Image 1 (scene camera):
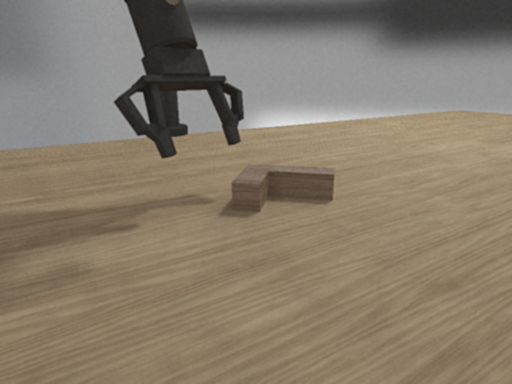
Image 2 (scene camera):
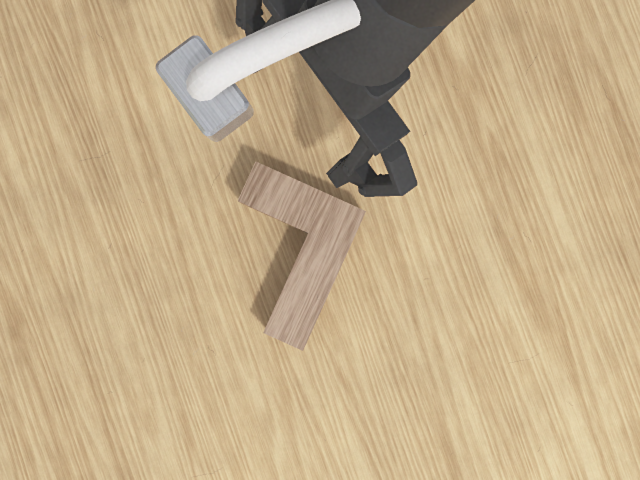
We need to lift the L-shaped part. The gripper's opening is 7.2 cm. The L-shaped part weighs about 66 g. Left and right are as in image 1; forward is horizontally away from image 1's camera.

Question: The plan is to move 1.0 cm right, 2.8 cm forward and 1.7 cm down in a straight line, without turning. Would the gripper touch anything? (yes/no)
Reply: no
